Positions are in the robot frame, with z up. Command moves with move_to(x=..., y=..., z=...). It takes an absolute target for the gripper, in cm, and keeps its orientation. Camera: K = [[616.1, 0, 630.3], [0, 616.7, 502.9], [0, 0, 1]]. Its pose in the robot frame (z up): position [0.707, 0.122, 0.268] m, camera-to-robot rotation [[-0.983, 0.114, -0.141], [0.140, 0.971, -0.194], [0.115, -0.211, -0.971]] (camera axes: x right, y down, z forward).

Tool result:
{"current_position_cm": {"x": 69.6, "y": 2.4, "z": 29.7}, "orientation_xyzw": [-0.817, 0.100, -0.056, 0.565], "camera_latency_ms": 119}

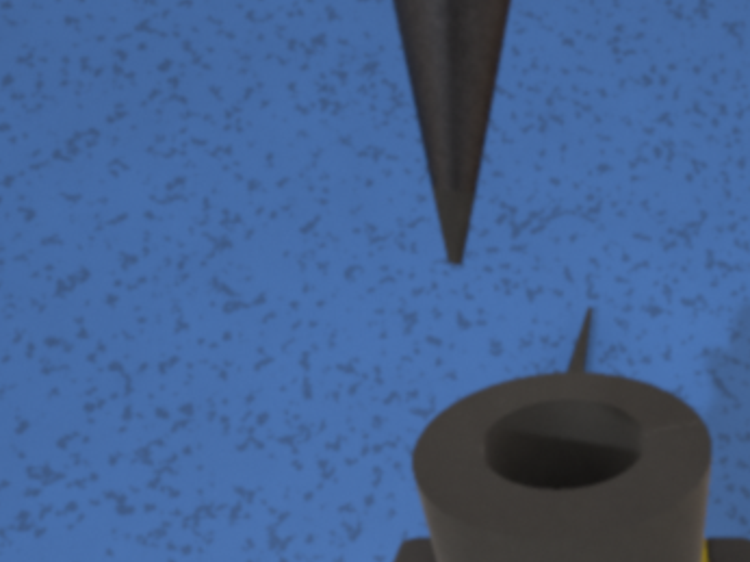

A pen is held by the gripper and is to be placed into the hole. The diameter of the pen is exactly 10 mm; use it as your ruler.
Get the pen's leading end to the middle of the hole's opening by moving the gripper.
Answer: move_to(x=68.9, y=3.5, z=28.6)
